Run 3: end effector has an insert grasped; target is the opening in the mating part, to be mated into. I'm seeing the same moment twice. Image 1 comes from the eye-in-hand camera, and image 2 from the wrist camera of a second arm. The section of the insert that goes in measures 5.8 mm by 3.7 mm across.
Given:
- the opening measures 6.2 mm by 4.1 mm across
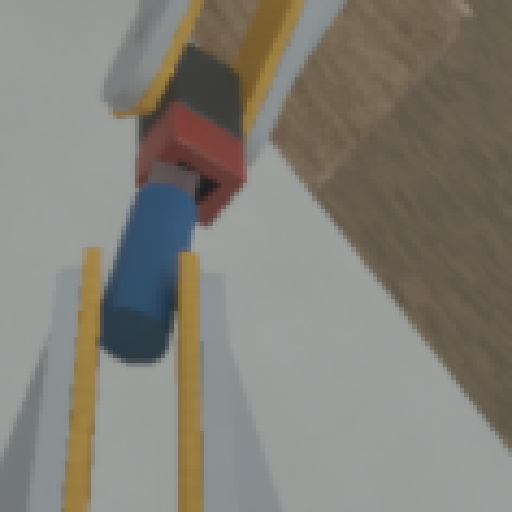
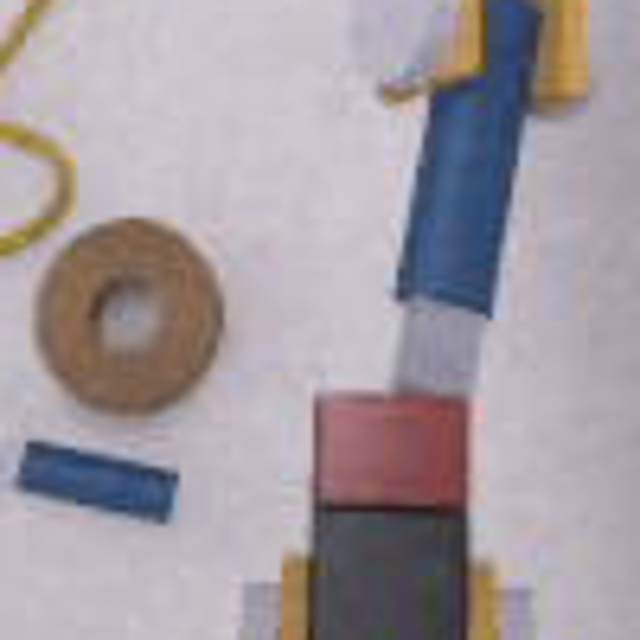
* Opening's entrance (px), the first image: (191, 184)
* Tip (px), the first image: (172, 179)
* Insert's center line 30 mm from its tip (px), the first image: (131, 334)
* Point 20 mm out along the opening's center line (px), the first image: (193, 299)
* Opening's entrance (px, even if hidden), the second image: (392, 404)
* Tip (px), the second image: (426, 395)
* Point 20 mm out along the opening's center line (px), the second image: (397, 131)
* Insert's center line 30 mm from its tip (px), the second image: (496, 6)
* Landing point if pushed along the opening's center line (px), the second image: (426, 405)
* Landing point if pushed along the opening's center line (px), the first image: (172, 175)
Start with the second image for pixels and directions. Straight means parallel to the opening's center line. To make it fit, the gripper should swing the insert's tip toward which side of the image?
Right
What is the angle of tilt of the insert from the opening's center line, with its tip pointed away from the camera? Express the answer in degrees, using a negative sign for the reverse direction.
0
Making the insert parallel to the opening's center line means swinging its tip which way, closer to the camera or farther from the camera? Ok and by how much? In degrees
0°
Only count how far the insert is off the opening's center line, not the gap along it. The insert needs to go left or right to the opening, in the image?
Left
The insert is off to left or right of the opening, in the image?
Right
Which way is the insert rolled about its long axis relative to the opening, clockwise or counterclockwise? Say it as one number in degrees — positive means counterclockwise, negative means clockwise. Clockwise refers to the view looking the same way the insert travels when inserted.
20
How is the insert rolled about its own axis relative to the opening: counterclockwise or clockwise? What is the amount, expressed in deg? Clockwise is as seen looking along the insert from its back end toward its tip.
Counterclockwise, 20°
